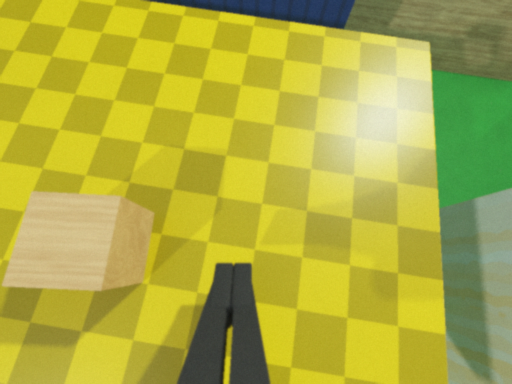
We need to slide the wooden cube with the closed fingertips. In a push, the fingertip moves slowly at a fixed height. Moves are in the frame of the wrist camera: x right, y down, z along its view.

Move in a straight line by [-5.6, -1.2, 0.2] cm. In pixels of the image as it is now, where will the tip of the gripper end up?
[117, 245]

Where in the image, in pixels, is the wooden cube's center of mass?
[93, 242]

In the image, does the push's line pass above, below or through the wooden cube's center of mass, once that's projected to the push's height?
Through it

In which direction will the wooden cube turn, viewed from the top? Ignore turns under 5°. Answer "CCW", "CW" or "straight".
straight
